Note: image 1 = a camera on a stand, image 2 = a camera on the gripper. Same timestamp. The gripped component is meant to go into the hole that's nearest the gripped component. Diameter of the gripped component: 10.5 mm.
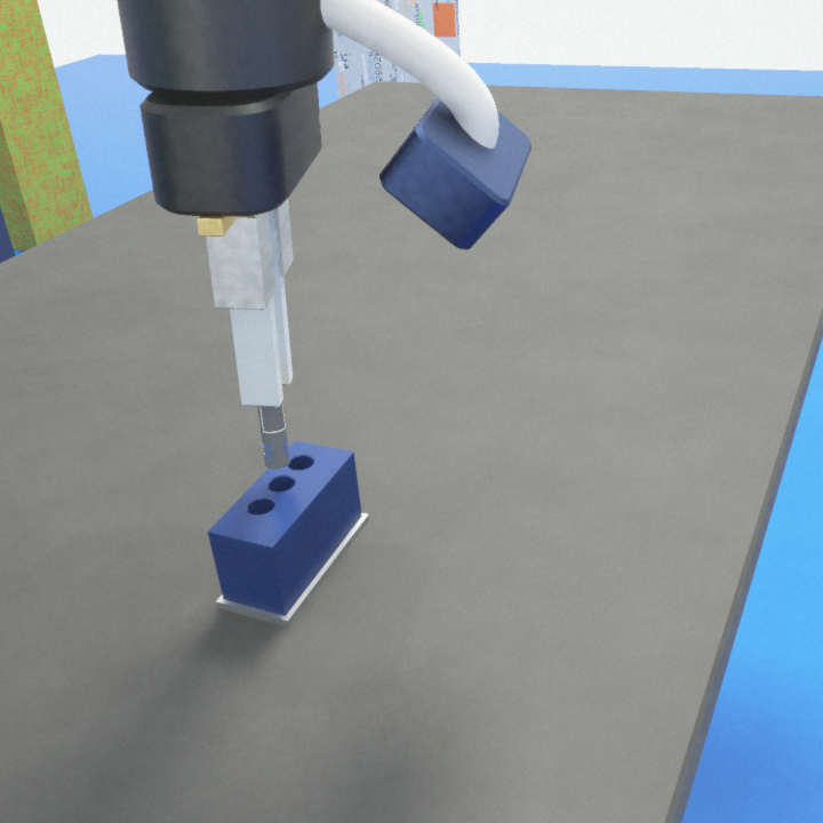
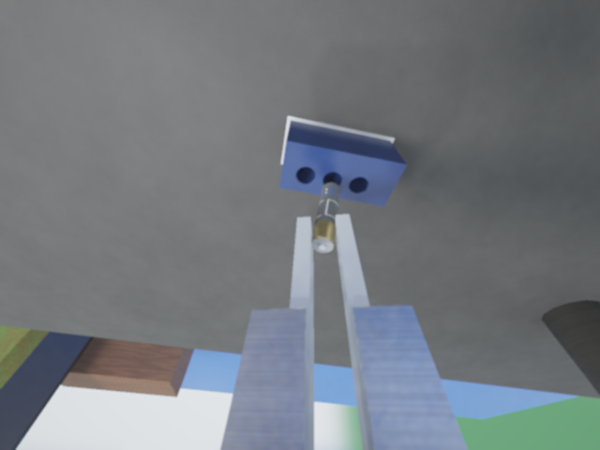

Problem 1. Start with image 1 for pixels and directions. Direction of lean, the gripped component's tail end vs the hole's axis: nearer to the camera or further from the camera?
further

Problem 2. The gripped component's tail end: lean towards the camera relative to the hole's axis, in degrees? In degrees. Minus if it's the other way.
-9

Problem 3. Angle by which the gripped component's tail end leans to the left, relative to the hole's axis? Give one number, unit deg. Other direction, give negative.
-3

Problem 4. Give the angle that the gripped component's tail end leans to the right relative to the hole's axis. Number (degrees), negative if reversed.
+3

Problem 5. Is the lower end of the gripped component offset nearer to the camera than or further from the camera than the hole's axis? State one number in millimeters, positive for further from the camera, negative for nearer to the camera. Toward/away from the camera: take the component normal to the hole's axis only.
+1.5
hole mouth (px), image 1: [281, 483]
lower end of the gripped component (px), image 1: [277, 464]
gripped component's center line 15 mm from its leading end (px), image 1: [273, 431]
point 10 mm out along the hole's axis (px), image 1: [277, 463]
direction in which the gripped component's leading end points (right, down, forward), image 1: [0.06, 0.92, 0.38]
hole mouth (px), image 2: [332, 181]
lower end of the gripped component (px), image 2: [331, 190]
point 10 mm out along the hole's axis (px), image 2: [333, 189]
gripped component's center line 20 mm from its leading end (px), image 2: [327, 211]
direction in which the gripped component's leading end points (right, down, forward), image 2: [0.19, -0.67, 0.72]
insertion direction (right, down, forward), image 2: [0.03, -0.66, 0.75]
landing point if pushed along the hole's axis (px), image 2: [330, 182]
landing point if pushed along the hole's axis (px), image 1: [280, 481]

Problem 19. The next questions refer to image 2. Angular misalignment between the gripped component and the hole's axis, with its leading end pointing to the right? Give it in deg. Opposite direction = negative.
+9
